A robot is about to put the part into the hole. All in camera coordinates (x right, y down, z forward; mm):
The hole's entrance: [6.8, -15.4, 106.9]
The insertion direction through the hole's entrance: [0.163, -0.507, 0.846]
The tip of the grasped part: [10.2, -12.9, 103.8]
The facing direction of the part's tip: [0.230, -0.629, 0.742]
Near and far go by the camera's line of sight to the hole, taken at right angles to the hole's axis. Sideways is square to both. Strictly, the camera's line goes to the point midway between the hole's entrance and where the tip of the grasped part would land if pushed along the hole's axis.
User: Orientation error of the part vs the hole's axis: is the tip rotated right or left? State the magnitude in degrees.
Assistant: 2 degrees right

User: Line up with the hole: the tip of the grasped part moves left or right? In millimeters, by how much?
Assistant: 4 mm left

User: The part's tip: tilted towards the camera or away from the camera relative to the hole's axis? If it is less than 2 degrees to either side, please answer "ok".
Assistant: towards
